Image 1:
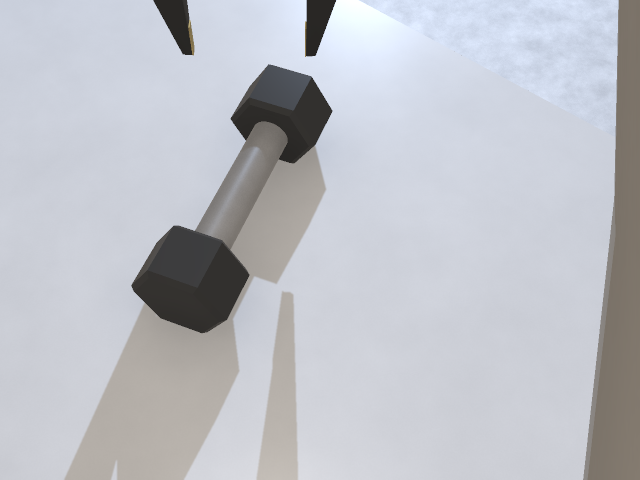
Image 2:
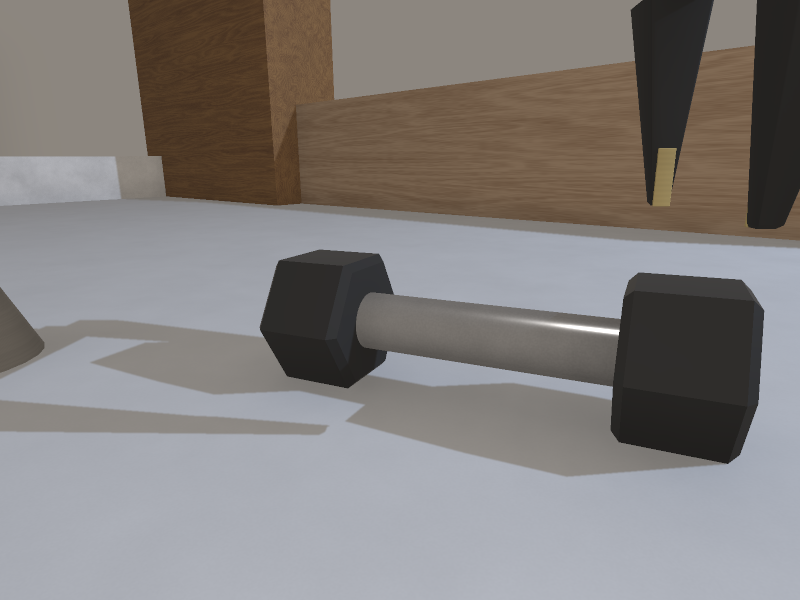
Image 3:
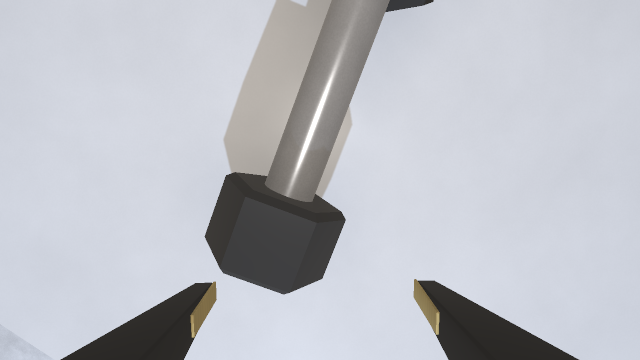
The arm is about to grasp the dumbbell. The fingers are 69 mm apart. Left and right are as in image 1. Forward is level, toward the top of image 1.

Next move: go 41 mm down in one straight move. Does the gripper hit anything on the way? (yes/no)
yes
